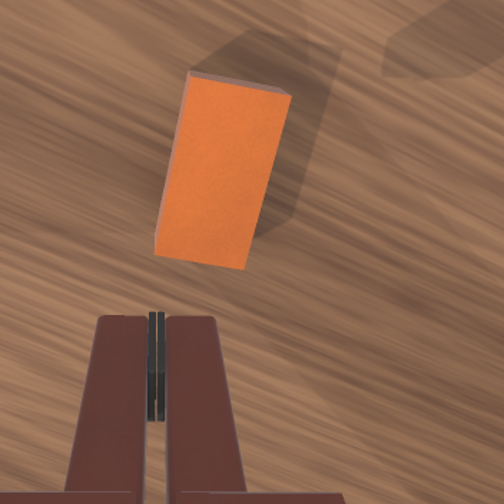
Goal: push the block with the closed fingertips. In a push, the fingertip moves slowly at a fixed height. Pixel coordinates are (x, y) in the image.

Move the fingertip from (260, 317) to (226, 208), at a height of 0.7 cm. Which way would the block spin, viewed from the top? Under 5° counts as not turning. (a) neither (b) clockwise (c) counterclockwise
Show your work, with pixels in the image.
In the image, it goes mostly up.
The center of mass is at (216, 171).
The push's line passes through the center of mass.
Pushing up, through the center of mass, slides it with almost no turn.
Answer: a
